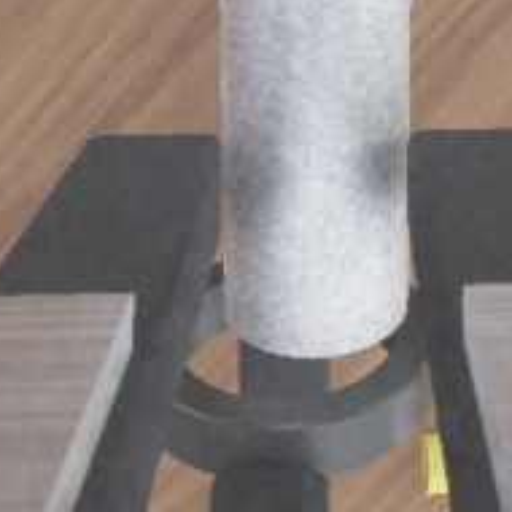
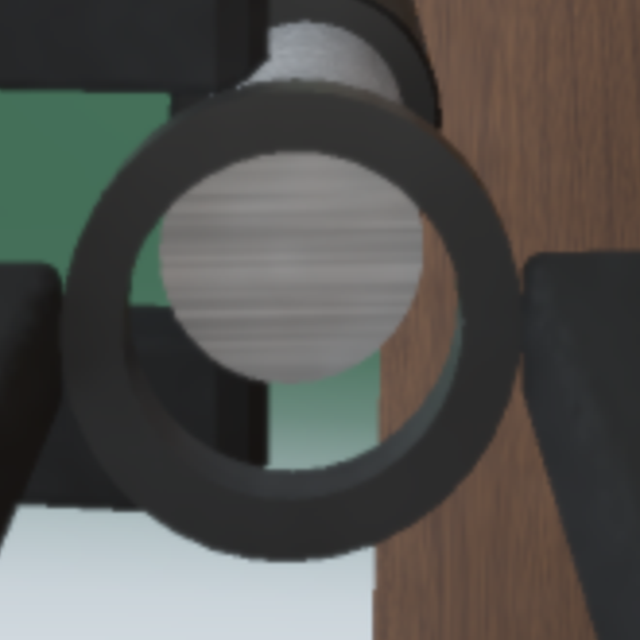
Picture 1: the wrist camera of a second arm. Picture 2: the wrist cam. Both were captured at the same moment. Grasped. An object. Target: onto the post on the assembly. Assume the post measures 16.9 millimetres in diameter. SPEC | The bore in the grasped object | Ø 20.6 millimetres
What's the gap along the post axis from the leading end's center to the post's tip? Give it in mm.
2.7 mm

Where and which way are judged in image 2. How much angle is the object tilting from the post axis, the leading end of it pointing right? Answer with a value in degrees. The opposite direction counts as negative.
0

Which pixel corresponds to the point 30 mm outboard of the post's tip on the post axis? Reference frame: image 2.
[277, 385]

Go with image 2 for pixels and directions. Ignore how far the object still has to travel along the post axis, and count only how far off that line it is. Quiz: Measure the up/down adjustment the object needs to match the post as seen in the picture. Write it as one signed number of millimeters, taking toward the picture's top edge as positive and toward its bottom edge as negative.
+2.7 mm

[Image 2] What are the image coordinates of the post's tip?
[292, 248]

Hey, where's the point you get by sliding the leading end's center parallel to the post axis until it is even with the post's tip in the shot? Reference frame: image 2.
[295, 291]

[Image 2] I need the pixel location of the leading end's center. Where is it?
[294, 302]

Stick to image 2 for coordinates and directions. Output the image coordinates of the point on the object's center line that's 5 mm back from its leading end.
[293, 323]

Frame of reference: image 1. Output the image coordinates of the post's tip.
[316, 302]

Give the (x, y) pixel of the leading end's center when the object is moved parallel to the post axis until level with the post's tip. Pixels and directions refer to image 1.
[287, 301]

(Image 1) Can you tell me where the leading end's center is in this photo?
[287, 328]

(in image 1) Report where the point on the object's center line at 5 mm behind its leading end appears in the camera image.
[287, 376]
